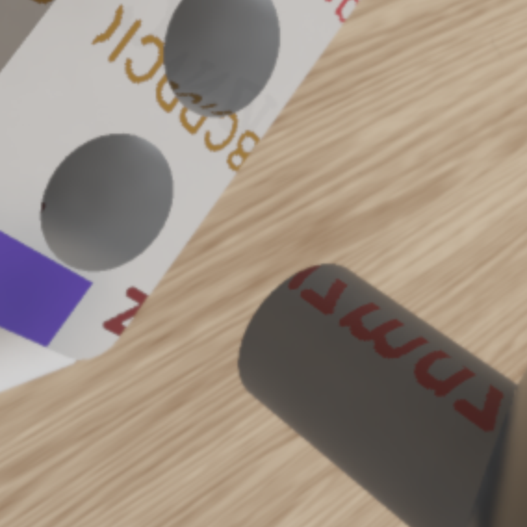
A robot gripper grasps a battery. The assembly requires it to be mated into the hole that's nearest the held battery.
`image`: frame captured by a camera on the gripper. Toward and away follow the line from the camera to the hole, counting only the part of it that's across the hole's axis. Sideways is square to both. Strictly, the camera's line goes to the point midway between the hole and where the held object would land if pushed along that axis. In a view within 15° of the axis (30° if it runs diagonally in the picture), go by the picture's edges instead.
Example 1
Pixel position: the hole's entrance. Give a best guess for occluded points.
(110, 204)
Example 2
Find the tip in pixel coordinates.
(302, 332)
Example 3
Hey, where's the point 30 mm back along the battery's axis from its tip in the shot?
(465, 456)
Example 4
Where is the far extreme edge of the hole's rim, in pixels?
(158, 234)
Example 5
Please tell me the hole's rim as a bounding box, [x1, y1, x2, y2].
[40, 133, 173, 271]
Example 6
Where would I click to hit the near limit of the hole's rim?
(55, 168)
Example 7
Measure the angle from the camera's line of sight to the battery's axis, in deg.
52.5°
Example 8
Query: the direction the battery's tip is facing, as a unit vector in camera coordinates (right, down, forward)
[-0.74, -0.49, 0.46]
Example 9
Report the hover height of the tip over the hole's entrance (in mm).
38 mm
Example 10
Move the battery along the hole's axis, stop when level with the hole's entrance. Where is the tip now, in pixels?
(129, 222)
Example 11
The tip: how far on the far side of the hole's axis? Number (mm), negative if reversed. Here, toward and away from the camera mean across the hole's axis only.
5
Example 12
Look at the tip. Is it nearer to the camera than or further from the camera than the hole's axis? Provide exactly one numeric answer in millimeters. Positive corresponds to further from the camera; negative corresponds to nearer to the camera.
5
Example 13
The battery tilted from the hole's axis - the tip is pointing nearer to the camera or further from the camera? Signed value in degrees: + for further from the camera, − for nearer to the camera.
1.1
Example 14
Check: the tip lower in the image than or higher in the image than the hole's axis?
Lower
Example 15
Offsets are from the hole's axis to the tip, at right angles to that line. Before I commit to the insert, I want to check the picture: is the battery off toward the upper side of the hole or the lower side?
It's off toward the lower side in the picture.
